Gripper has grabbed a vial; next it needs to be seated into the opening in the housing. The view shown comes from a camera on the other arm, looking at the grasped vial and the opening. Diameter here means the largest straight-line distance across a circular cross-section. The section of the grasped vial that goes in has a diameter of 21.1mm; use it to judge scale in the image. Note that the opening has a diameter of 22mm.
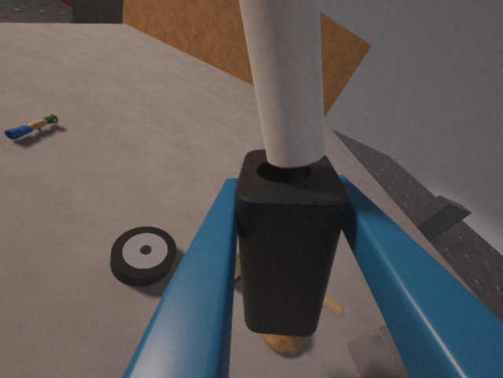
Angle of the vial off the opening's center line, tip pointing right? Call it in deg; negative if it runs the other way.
10
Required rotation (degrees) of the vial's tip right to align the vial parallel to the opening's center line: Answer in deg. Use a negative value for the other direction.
-10
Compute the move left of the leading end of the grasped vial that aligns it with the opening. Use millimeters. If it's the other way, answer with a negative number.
4
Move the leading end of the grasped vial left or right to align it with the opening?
left
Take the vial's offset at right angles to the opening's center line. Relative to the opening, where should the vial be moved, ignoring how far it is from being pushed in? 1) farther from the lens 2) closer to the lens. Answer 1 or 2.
1
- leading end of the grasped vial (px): (295, 157)
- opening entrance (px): (283, 170)
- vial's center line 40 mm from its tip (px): (281, 26)
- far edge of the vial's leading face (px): (295, 149)
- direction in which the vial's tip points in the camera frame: [0.20, 0.87, 0.45]
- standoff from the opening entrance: 7 mm
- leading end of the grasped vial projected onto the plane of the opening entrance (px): (294, 174)
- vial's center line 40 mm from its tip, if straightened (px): (307, 21)
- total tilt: 10°
